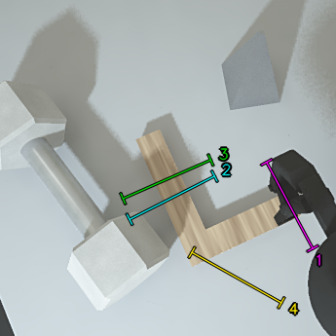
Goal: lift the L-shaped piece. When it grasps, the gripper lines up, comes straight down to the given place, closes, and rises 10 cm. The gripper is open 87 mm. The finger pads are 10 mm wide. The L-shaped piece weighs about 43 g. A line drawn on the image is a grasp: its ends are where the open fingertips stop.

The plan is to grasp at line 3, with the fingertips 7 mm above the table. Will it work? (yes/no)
yes
